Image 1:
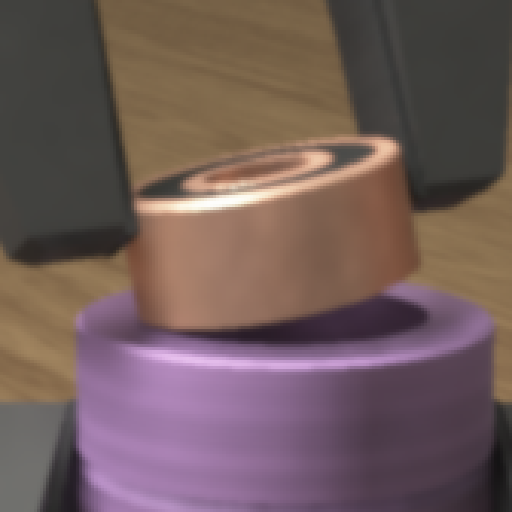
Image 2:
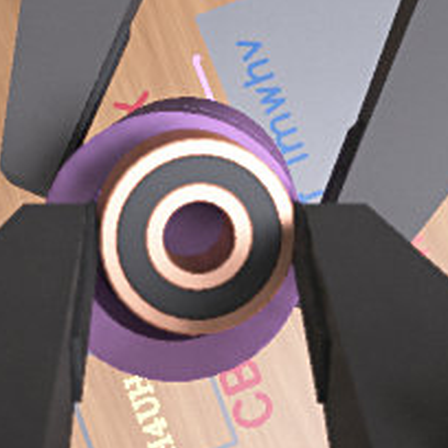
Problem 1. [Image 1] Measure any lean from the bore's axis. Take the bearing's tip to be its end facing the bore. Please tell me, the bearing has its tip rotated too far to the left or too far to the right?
Too far to the right.
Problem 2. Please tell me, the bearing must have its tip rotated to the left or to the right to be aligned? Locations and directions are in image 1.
To the left.
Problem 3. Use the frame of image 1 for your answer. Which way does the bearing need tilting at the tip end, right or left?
Left
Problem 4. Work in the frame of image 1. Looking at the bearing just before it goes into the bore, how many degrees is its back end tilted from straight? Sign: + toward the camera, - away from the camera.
+2°
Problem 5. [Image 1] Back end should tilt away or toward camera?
away
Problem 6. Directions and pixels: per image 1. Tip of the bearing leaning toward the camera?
No
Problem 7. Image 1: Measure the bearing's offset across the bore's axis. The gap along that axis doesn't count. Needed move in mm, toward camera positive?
-4.3 mm
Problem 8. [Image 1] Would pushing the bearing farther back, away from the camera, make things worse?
No
